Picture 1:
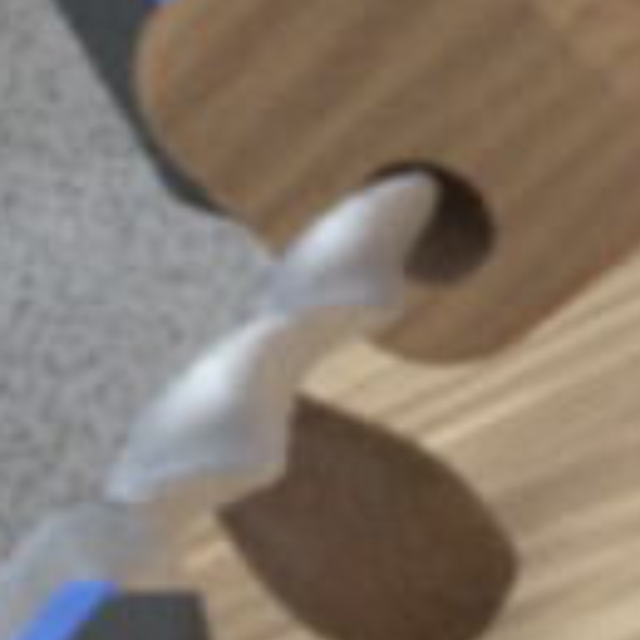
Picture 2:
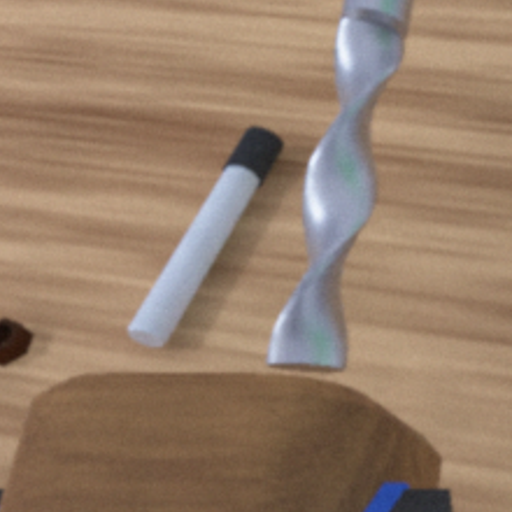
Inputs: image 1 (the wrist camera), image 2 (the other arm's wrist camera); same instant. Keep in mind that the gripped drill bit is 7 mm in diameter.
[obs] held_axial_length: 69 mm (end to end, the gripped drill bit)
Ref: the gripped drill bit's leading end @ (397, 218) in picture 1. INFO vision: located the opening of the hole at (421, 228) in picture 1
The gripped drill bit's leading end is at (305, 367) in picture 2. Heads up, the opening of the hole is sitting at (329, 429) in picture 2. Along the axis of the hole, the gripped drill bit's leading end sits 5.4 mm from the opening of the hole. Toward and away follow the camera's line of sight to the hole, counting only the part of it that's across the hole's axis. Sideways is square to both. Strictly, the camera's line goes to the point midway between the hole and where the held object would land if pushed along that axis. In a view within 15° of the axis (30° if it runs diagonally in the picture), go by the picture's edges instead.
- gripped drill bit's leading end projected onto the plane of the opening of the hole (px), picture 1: (426, 183)
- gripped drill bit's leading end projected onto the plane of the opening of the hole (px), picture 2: (294, 424)
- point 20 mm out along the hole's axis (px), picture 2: (365, 235)
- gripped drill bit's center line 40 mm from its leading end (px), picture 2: (376, 17)
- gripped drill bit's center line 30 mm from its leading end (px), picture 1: (188, 474)
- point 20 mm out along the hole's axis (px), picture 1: (303, 378)
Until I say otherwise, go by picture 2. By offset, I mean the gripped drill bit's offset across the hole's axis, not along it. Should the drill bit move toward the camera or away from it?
away
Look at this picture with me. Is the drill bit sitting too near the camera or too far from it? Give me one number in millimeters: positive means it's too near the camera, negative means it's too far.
+1 mm
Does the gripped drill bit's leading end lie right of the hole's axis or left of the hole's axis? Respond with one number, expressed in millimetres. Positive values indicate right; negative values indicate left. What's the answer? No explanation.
-3
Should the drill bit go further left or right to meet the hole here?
right
